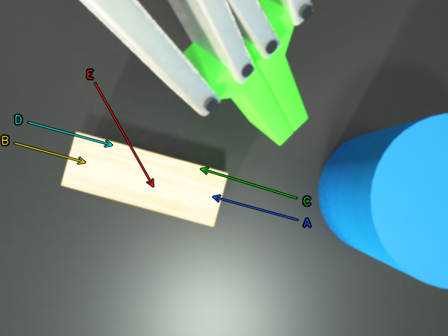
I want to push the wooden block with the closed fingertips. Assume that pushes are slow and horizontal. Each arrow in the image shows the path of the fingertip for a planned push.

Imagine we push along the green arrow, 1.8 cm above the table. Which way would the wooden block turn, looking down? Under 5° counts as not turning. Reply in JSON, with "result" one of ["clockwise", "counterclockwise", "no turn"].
{"result": "counterclockwise"}
